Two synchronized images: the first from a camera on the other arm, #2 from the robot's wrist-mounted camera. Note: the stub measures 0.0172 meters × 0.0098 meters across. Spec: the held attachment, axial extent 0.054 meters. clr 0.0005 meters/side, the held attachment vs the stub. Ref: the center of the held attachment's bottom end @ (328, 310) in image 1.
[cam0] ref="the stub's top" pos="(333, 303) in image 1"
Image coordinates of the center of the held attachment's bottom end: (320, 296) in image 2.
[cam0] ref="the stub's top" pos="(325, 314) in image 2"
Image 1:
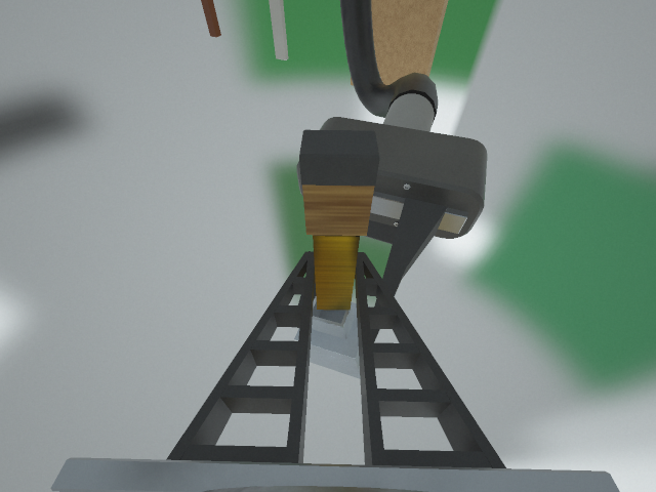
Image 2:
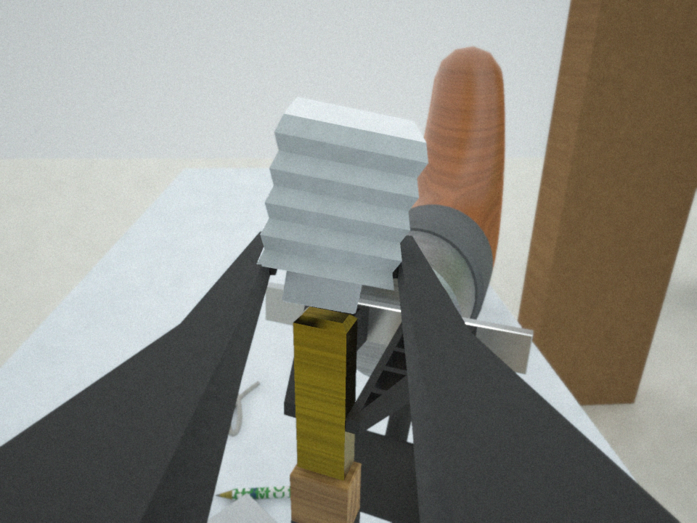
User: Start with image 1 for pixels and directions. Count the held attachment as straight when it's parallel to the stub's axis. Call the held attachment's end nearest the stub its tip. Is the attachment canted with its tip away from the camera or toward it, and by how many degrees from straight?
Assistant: Tip away from the camera, 2°
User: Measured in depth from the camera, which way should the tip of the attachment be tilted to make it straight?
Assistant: Toward the camera
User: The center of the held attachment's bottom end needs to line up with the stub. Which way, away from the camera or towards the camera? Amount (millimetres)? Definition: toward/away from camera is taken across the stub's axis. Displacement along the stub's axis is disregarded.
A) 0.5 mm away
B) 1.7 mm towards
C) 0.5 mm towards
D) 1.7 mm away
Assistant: D
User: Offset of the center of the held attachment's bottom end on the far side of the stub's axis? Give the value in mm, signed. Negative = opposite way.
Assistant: -1.7
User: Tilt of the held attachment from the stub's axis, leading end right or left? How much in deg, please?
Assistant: Left, 10°
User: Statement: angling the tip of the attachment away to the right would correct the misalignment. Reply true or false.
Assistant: true
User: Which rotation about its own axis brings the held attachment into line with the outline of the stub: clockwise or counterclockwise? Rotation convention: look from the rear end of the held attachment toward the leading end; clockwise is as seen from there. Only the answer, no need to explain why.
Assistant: Clockwise
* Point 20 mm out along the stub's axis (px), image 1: (332, 320)
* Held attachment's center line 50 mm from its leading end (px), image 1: (341, 347)
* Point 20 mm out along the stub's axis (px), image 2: (325, 253)
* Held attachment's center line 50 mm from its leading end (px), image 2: (353, 131)
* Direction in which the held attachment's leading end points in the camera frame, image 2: [-0.19, 0.89, 0.42]
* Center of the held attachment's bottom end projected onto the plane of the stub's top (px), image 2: (320, 310)
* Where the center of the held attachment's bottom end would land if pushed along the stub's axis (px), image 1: (328, 306)
